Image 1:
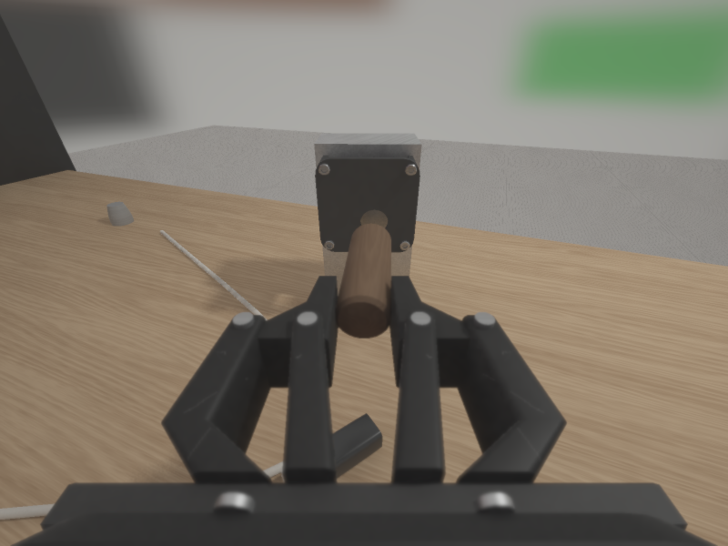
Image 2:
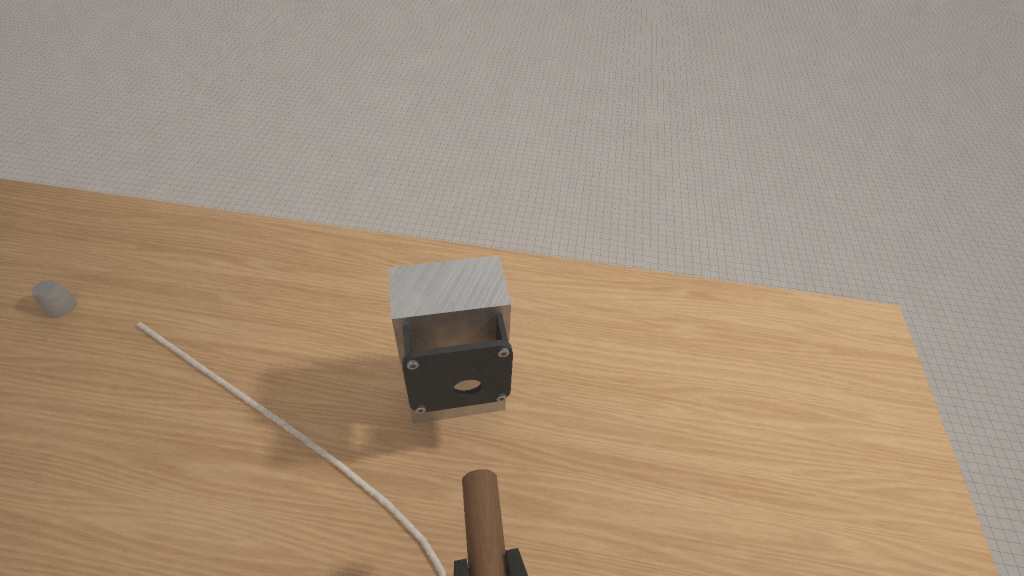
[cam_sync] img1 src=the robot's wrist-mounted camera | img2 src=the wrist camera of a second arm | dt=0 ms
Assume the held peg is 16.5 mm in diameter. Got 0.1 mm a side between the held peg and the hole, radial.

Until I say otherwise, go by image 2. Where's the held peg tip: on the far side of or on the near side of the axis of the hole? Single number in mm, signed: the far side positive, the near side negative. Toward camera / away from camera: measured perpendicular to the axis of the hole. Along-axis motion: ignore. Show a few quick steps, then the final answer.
Image 2: tip at (479, 475), hole at (467, 388)
Image 1: tip at (371, 240), hole at (374, 223)
Let g be the gap along the axis, d the offset away from image 2's camera, and s the offset to the right in image 2
s ≈ -1.1 mm
In image 2 it looks 40.9 mm out along the axis: 0.86 g + 0.51 d = 40.9
In image 1 it looks 7.1 mm out along the axis: 0.41 g + 0.91 d - 0.01 s = 7.1
Solving: g = 58.6 mm, d = -18.6 mm
=> -18.6
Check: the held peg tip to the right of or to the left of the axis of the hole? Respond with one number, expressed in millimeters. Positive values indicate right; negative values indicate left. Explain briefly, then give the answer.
Tip at (479, 475), hole at (467, 388)
Gap along the axis ≈ 58.6 mm
Pushed straight in, it lands at (463, 370)
Its miss has a component of 2.0 px left
Scale that way ≈ 1.83 px/mm
Offset = 2.0 / 1.83 = 1.1 mm
=> -1.1
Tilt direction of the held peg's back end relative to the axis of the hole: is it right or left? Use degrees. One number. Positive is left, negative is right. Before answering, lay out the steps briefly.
Tip at (479, 475)
30 mm back along its center line: (485, 541)
If it were straight, that would be at (489, 541)
The difference has a component of 3.9 px left
At about 2.3 px/mm, that's 3.9 / 2.3 = 1.7 mm
Its back end leans asin(1.7 / 30) = 3° that way, so its tip points right
=> 3
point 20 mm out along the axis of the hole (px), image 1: (374, 238)
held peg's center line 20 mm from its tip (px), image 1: (368, 266)
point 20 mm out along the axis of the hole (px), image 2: (472, 420)
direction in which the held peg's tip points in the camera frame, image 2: [-0.13, -0.76, 0.64]
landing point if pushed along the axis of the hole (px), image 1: (371, 193)
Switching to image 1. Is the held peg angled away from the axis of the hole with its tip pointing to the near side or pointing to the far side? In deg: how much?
1° to the near side
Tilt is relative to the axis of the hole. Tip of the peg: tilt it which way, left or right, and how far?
3° to the left
